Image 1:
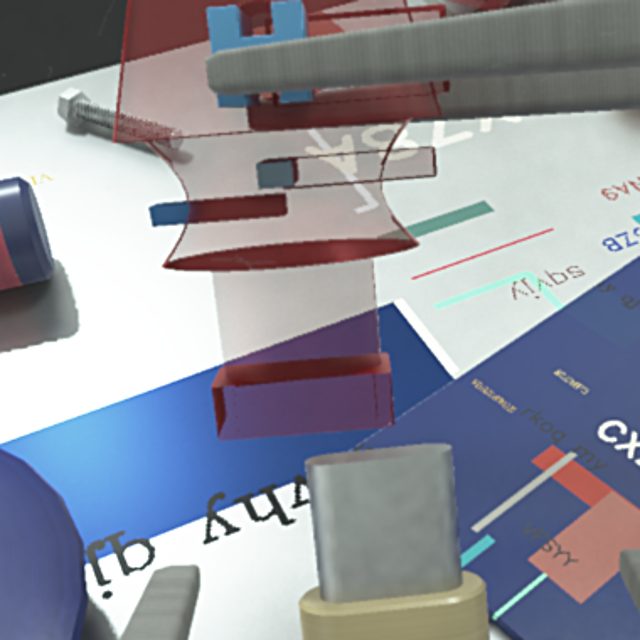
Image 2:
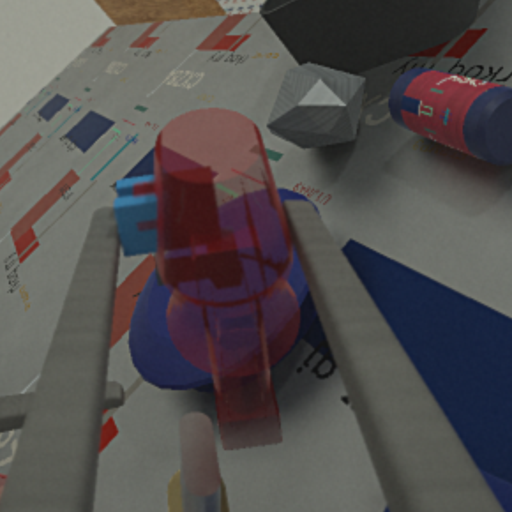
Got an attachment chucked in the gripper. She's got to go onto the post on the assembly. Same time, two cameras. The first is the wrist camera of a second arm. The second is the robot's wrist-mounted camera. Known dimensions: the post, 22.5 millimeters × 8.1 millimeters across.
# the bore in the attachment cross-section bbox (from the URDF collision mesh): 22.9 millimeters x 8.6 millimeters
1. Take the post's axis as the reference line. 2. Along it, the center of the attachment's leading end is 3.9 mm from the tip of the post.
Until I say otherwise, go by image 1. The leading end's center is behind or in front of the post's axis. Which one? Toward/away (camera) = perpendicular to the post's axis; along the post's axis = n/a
behind
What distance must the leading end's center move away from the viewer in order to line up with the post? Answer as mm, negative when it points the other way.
-12.5
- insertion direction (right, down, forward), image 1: [0.10, 0.98, 0.17]
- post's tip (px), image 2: (198, 451)
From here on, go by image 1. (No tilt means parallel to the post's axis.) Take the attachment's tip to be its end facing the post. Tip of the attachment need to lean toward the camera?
Yes
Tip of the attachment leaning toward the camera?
No
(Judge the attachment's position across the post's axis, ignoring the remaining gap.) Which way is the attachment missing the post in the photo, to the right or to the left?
It's missing it to the left.
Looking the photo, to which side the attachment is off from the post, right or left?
Left
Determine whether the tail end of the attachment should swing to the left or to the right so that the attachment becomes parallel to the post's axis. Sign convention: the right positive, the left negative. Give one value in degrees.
-0.6
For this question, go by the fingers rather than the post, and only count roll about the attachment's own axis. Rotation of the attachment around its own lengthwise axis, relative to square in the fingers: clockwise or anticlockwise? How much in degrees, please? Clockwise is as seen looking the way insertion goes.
0.4° anticlockwise
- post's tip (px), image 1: (378, 454)
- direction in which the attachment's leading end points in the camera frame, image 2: [0.15, 0.91, 0.38]
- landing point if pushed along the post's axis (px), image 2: (244, 410)
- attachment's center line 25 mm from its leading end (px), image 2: (233, 317)
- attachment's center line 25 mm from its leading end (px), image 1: (292, 269)
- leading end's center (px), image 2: (244, 398)
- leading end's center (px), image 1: (308, 422)
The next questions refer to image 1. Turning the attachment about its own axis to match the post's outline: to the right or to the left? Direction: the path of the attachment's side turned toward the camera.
right
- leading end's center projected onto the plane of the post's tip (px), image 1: (310, 445)
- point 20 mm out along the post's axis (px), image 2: (197, 384)
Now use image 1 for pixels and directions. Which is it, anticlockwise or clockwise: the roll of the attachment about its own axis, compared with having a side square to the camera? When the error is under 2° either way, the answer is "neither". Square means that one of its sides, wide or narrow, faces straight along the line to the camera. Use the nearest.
clockwise
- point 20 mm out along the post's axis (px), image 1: (365, 323)
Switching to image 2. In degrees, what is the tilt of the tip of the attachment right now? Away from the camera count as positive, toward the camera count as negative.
+1.7°
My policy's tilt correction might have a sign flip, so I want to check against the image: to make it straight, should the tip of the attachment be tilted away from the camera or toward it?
The tip should be tilted toward the camera.
